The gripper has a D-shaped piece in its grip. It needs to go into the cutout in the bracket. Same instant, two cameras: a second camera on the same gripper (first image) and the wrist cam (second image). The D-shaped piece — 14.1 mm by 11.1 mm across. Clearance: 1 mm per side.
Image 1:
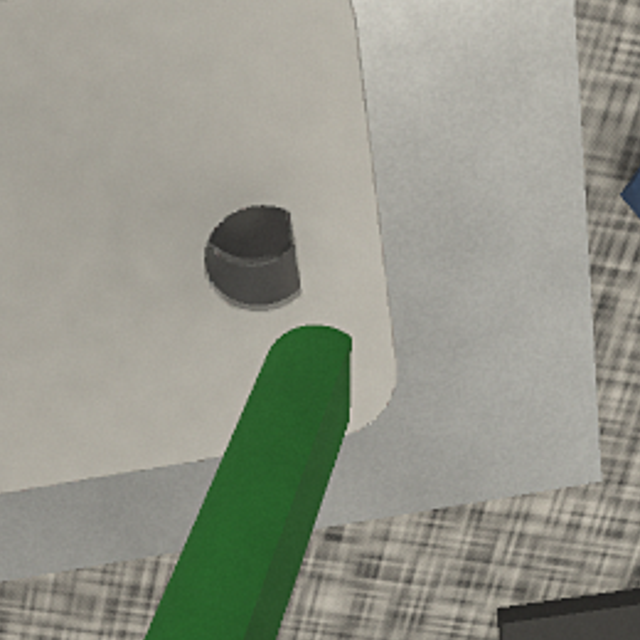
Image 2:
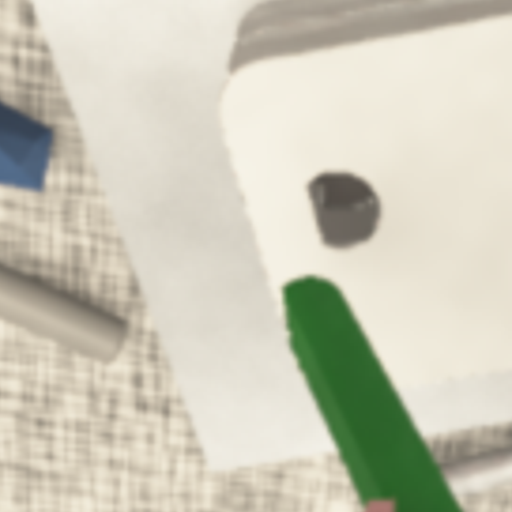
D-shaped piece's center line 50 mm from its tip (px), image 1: (237, 592)
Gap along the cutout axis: 37 mm
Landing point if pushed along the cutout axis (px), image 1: (293, 254)
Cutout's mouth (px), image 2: (339, 210)
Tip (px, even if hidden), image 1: (320, 373)

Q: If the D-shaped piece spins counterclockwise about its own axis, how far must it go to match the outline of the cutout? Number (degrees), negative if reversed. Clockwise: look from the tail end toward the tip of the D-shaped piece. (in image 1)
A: 8.1
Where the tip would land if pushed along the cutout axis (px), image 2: (316, 214)
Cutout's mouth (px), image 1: (261, 260)
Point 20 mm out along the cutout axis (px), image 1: (272, 320)
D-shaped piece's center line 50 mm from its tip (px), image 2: (383, 465)

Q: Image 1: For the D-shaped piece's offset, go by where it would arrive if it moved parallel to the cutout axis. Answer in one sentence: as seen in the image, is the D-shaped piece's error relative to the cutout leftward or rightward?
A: Its error is rightward.

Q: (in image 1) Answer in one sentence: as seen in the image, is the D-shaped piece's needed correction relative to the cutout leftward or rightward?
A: Its needed correction is leftward.
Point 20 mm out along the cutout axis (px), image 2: (335, 259)

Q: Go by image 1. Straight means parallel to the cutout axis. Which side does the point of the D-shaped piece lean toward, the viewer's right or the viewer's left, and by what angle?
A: The viewer's right, 15.7°

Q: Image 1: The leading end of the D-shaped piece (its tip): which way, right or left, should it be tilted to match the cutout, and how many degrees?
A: Left, 15.7°
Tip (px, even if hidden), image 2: (306, 311)
